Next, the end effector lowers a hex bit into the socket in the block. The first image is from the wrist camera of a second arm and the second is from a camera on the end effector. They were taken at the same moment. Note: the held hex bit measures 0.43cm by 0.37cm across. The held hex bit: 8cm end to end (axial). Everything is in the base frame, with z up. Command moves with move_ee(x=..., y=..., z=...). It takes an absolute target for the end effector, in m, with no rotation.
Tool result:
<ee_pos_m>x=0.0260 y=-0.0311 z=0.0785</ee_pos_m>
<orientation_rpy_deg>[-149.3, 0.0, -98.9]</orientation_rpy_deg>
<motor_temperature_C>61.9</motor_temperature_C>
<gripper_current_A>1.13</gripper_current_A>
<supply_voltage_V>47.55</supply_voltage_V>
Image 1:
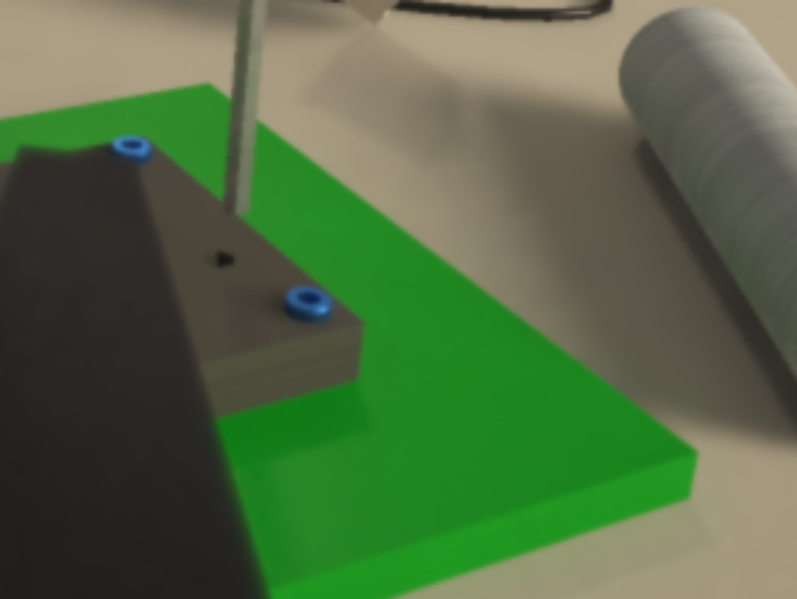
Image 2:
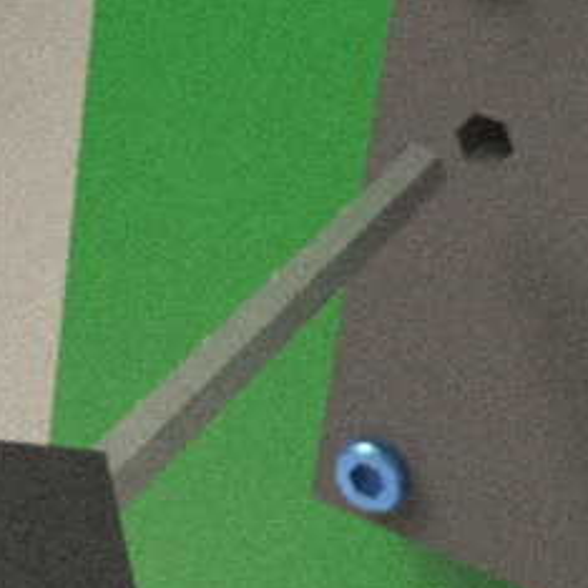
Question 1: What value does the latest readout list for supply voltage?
47.55 V
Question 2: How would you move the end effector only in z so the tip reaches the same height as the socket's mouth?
move_ee(x=0.0260, y=-0.0311, z=0.0711)
